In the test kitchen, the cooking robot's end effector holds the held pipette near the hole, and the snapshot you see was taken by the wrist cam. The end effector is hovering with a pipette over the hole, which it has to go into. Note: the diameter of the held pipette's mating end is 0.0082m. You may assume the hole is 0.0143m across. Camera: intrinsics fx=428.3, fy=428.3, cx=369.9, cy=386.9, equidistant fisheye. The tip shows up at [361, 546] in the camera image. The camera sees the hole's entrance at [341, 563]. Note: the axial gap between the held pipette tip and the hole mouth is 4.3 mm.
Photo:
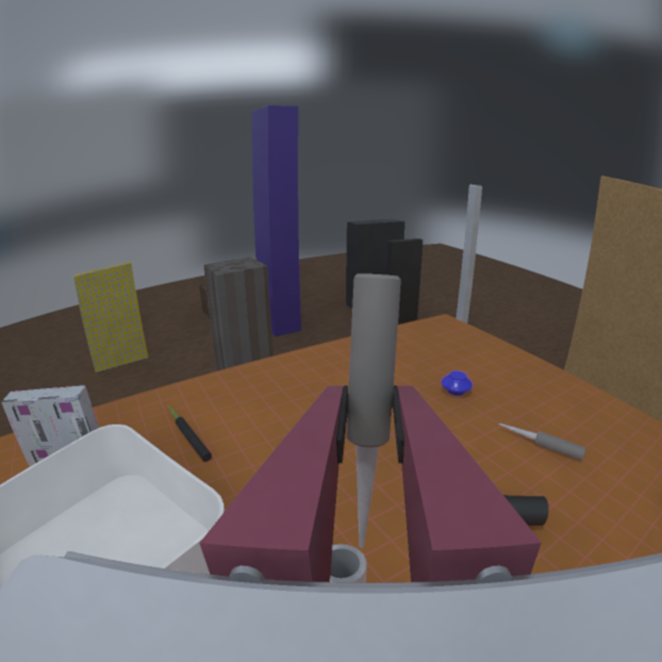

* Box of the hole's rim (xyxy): [322, 548, 360, 578]
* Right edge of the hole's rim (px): [360, 563]
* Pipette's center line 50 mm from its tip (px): [368, 422]
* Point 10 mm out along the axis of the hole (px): [340, 547]
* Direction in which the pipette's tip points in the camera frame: [-0.06, 0.97, 0.23]
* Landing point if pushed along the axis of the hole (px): [361, 553]

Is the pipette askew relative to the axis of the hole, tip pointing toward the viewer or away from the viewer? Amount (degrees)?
Toward, 17 degrees

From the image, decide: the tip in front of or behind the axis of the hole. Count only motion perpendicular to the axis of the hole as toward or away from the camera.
Behind

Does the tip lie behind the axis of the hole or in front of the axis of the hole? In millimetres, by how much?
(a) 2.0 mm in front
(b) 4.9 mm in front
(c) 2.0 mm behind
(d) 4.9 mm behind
d

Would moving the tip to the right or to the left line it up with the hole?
Left

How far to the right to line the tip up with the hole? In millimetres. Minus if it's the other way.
-7.7

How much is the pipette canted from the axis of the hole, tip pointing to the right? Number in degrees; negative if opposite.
-2

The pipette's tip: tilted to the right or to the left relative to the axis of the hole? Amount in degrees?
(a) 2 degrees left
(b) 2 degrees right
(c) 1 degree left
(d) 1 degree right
a
